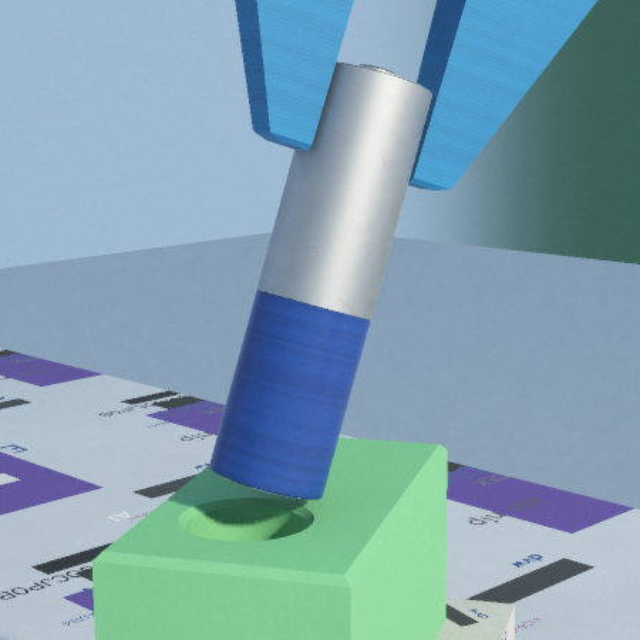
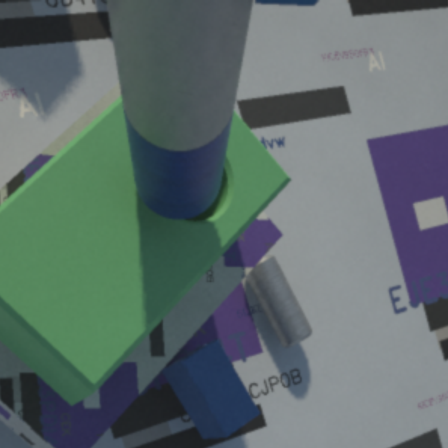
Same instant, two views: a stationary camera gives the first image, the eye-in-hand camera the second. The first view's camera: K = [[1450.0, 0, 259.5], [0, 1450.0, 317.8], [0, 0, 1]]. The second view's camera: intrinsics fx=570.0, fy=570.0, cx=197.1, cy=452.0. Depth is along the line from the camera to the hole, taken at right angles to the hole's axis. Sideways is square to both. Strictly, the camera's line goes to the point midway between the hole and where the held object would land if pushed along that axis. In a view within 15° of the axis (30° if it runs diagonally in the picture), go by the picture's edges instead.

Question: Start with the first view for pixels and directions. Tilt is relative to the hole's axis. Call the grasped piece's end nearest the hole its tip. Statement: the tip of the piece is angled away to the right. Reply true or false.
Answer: false
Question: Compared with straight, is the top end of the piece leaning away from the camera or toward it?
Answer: Away
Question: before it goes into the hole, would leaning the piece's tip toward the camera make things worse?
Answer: yes
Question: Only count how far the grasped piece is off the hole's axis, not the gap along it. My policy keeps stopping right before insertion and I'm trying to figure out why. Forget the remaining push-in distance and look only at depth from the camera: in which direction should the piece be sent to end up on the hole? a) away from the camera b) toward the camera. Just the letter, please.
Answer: b
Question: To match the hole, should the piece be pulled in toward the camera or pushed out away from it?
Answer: Pulled in
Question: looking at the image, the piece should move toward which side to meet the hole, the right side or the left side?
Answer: the left side
